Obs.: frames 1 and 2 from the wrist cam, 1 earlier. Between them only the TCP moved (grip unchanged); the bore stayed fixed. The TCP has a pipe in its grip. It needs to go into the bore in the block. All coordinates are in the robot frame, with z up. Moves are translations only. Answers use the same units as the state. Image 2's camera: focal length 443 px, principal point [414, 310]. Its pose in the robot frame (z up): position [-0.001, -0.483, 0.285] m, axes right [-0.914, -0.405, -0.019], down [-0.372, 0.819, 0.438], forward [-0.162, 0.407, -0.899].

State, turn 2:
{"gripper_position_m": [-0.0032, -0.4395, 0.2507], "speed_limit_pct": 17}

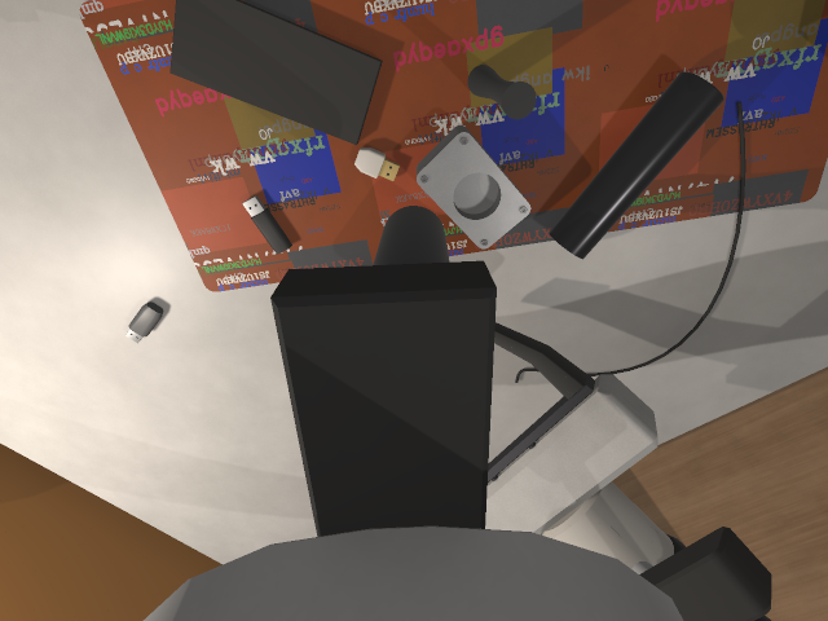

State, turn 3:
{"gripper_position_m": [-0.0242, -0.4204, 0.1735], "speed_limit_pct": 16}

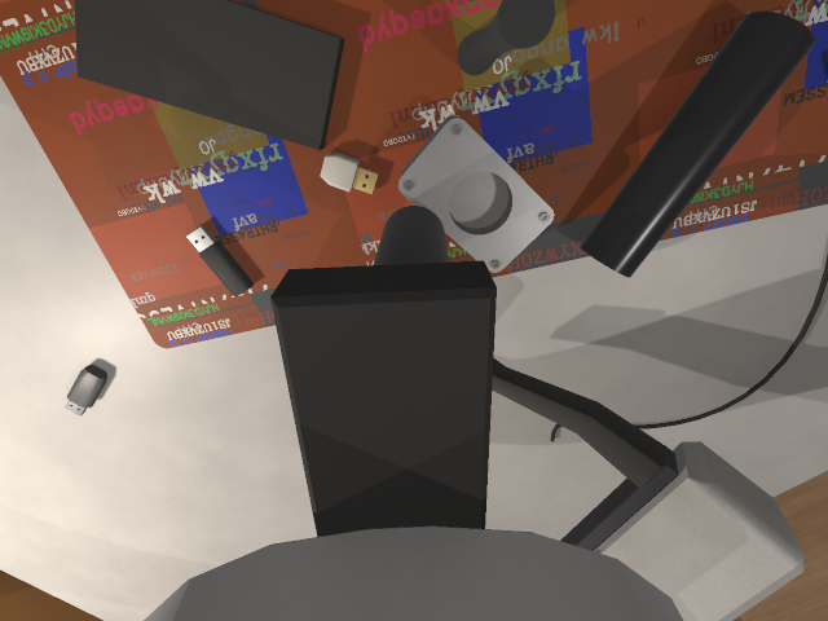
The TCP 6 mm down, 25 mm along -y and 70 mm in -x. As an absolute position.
[-0.0942, -0.4454, 0.1675]
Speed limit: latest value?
16%
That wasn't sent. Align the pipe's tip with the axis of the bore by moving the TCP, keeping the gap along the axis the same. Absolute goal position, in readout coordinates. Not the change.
[-0.0494, -0.4486, 0.1735]
